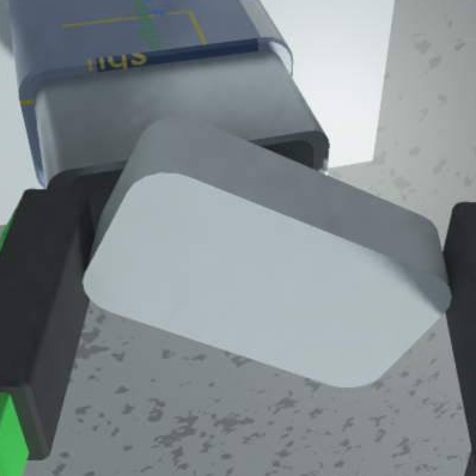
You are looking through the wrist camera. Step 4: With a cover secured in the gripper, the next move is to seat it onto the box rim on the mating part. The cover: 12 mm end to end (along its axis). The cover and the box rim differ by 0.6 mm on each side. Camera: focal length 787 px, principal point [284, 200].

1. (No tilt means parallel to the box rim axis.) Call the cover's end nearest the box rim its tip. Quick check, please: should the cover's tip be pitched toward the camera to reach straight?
Yes

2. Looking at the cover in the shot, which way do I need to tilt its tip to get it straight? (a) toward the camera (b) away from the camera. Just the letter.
a

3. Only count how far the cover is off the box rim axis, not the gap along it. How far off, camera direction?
3 mm too far from the camera.

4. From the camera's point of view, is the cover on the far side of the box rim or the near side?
The far side

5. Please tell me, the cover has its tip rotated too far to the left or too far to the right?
Too far to the right.

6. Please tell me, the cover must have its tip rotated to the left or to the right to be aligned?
To the left.

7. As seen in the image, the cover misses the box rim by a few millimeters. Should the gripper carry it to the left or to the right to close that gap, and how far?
To the left, 9 mm

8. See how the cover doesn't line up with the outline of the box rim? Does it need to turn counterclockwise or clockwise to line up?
counterclockwise

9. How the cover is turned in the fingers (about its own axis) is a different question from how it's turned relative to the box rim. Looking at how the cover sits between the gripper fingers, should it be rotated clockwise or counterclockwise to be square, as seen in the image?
Counterclockwise

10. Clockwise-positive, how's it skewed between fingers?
+26°
